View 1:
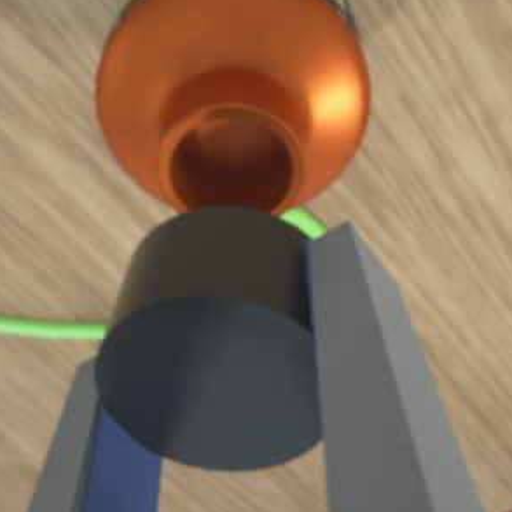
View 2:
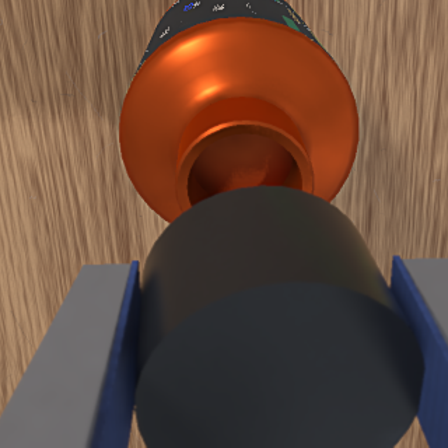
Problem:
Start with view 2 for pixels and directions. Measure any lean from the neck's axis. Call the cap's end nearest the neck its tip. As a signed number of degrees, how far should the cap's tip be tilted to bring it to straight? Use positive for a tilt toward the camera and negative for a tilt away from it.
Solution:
-4°
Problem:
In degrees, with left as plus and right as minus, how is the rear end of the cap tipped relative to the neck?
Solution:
-4°
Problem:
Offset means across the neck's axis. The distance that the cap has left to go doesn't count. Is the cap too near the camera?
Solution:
Yes
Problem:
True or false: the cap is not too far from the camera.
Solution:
True
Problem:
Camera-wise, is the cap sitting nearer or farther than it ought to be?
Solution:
nearer
